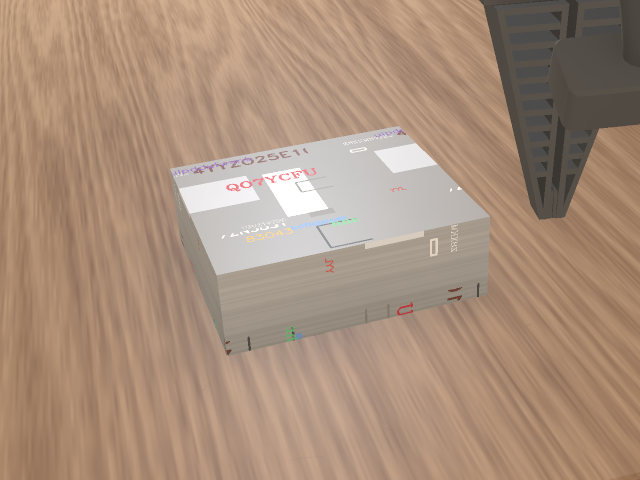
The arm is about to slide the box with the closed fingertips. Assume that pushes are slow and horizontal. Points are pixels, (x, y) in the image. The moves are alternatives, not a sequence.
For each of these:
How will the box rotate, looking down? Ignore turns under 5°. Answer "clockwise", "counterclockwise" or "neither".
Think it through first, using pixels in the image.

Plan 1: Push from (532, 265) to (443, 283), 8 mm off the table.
Center of mass: (321, 229)
Looking along the push, its line passes 56 mm left of the center of mass.
Pushing on the left turns it clockwise.
Answer: clockwise

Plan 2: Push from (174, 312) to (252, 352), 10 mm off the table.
Center of mass: (321, 229)
Looking along the push, its line passes 100 mm right of the center of mass.
Pushing on the right turns it counterclockwise.
Answer: counterclockwise

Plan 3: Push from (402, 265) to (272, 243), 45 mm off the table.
Center of mass: (321, 229)
Looking along the push, its line passes 53 mm left of the center of mass.
Pushing on the left turns it clockwise.
Answer: clockwise

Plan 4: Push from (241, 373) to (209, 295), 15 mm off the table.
Center of mass: (321, 229)
Looking along the push, its line passes 77 mm left of the center of mass.
Pushing on the left turns it clockwise.
Answer: clockwise

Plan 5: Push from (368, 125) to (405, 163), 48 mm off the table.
Center of mass: (321, 229)
Looking along the push, its line passes 64 mm left of the center of mass.
Pushing on the left turns it clockwise.
Answer: clockwise

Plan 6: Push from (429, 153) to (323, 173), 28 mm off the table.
Center of mass: (321, 229)
Looking along the push, its line passes 68 mm right of the center of mass.
Pushing on the right turns it counterclockwise.
Answer: counterclockwise
